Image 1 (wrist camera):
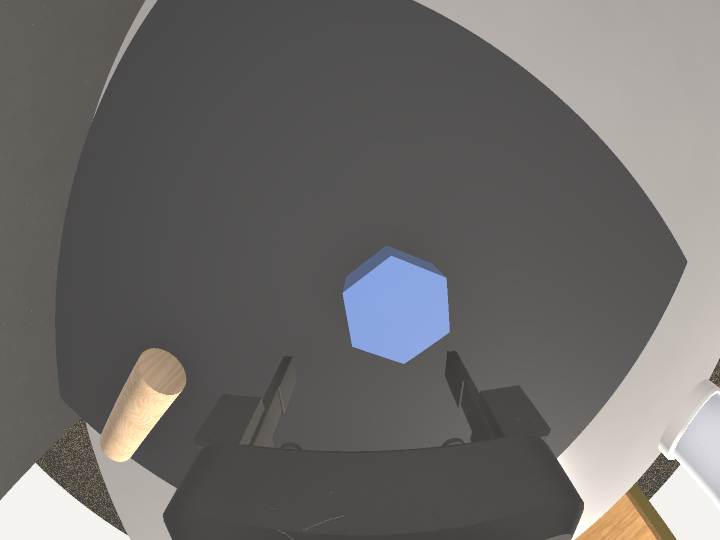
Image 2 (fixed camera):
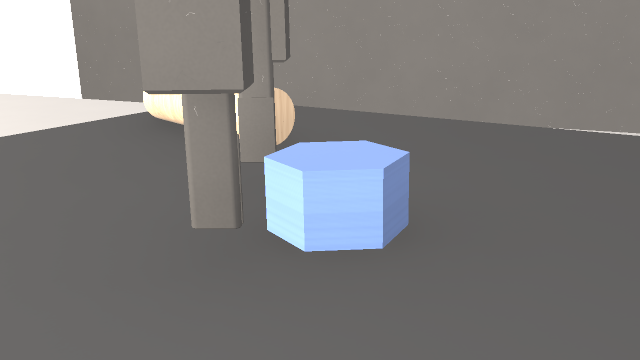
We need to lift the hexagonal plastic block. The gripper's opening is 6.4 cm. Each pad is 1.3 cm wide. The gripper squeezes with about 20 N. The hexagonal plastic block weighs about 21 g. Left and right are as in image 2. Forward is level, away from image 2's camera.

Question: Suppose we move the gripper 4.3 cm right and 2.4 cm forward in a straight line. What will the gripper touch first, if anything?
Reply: The hexagonal plastic block
